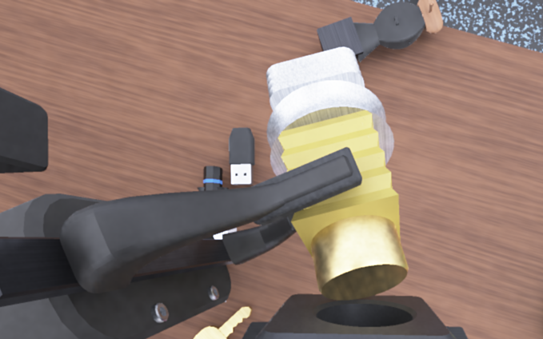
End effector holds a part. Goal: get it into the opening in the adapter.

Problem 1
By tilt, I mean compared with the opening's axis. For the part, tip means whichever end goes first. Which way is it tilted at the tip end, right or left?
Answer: right
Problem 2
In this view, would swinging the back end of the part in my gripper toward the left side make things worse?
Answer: Yes
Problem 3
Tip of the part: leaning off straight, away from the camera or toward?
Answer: Toward
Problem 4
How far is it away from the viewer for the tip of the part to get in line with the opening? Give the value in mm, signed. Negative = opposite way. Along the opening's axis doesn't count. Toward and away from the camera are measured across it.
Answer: -3
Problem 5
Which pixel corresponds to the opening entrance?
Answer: (364, 311)
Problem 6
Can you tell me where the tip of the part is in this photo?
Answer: (364, 283)
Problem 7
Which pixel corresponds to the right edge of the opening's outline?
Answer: (412, 312)
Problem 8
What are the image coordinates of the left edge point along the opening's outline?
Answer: (316, 310)
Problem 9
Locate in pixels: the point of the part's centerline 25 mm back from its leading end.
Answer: (345, 205)
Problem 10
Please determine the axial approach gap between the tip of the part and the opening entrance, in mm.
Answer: 7
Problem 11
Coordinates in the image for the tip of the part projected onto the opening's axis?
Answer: (365, 285)
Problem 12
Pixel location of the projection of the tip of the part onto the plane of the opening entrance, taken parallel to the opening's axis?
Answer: (364, 308)
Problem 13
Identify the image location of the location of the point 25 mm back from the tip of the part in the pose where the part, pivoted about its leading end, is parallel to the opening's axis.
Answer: (366, 187)
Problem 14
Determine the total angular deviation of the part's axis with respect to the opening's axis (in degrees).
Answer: 34
